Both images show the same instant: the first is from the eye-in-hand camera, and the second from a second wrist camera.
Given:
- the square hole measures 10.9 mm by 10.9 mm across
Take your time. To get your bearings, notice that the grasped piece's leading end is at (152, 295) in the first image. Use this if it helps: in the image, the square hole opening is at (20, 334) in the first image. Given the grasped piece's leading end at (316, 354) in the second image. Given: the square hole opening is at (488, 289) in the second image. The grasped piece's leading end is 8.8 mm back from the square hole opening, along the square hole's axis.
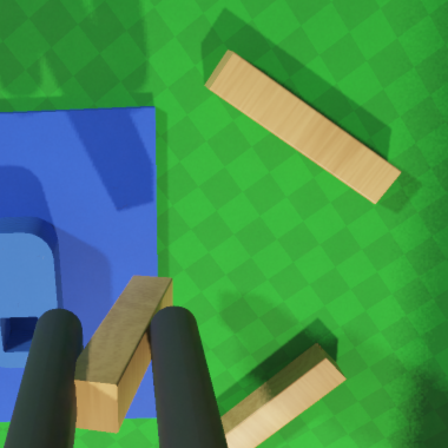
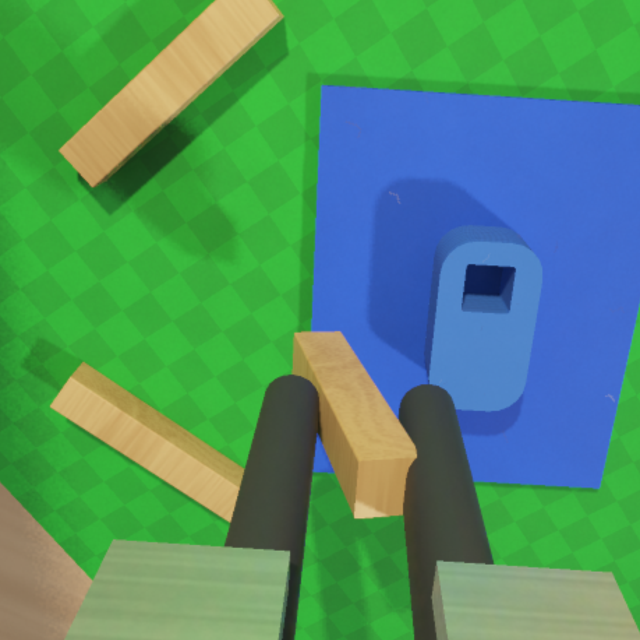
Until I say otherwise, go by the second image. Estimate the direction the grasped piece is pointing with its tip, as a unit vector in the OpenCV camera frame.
[-0.24, -0.41, 0.88]
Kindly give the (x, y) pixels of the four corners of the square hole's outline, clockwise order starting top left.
(466, 263), (516, 266), (509, 314), (460, 311)
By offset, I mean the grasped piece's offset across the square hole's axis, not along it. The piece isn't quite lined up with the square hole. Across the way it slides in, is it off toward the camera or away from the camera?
away
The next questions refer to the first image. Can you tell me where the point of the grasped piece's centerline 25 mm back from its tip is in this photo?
(129, 336)
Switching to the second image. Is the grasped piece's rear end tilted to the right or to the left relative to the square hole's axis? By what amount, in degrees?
14° right
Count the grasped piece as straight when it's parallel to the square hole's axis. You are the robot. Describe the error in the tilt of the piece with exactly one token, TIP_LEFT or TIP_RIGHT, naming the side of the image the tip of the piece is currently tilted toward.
TIP_LEFT
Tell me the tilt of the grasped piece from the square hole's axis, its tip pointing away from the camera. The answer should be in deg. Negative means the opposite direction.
-4
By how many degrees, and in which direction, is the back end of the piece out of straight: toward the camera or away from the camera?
4°, away from the camera
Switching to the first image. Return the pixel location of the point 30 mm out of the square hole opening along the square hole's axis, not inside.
(3, 389)
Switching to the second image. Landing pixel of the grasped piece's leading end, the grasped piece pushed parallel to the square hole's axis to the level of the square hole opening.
(318, 340)
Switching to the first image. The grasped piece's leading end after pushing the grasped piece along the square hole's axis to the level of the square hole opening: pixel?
(151, 282)
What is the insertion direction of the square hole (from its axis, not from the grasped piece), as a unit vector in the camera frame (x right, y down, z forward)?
[0.01, -0.41, 0.91]
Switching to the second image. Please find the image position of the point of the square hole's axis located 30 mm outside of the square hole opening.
(511, 337)
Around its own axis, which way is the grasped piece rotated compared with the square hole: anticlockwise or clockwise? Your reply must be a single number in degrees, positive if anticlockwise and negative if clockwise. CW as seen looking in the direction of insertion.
-1
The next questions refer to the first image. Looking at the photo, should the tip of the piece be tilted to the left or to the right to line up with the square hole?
To the left.
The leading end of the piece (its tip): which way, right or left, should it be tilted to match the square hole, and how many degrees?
Left, 15°
